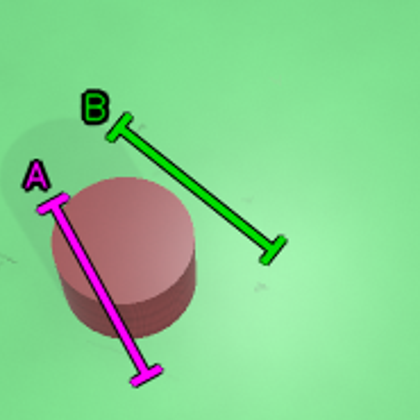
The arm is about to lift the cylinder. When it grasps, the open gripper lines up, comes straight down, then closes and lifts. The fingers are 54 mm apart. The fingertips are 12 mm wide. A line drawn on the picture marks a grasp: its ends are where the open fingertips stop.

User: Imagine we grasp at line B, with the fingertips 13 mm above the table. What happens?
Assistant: The fingers miss it, and close on air.
